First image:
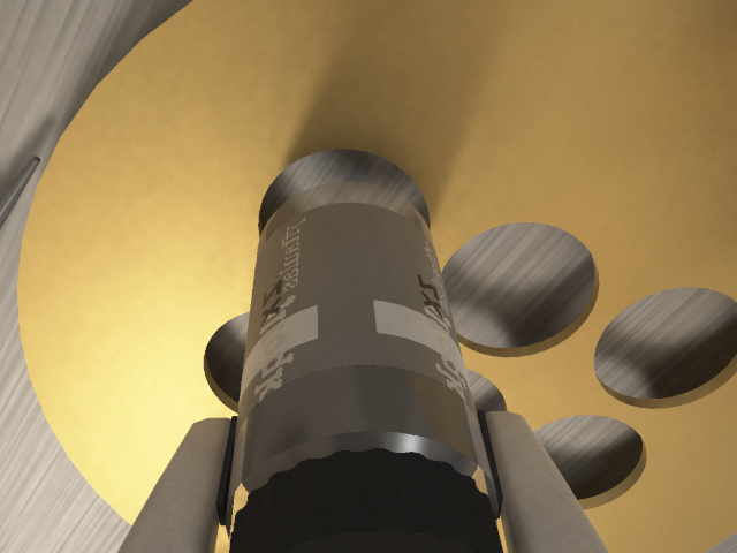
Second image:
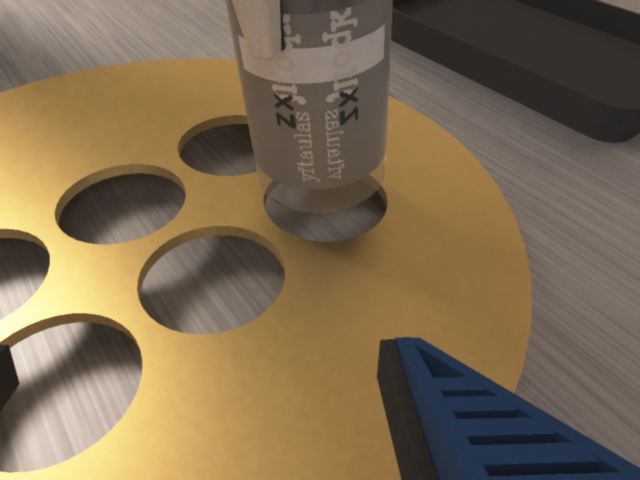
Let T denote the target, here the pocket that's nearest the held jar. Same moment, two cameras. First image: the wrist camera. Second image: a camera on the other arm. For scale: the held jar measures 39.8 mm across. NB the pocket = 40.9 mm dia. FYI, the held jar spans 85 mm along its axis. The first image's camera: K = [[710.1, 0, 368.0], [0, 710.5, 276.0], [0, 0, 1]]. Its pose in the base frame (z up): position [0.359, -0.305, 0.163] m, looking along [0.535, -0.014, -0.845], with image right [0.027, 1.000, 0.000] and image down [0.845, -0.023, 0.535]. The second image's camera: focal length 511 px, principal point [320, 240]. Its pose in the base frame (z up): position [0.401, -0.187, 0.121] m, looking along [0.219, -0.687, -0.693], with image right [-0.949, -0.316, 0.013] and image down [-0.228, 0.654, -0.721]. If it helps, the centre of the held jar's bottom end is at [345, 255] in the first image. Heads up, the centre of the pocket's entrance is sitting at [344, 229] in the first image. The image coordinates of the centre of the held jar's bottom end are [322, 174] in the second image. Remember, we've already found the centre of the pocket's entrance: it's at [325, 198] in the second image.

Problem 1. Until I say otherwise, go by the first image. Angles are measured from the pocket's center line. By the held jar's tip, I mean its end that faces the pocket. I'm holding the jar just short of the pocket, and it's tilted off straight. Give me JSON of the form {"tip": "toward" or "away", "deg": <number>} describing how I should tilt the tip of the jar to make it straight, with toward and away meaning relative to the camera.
{"tip": "away", "deg": 2.9}
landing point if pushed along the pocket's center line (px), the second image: [321, 198]
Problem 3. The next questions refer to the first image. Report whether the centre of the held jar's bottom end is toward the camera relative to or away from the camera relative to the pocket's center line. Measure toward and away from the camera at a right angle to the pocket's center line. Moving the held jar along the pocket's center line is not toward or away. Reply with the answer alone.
away
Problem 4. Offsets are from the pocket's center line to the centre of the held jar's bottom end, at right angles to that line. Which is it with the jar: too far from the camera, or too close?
Too far from the camera, 1.1 mm.
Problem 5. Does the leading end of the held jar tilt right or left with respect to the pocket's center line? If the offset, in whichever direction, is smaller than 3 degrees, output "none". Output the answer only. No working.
left
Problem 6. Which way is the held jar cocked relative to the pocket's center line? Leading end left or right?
left
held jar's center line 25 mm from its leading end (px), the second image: [316, 104]
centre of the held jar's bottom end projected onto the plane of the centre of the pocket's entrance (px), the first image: [346, 234]
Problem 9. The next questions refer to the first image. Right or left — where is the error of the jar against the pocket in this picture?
Right
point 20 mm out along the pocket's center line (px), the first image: [341, 274]
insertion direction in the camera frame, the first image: [0.00, -0.53, 0.84]
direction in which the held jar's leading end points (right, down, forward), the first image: [-0.06, -0.58, 0.81]
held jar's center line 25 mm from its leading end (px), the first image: [350, 325]
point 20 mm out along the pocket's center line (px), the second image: [326, 147]
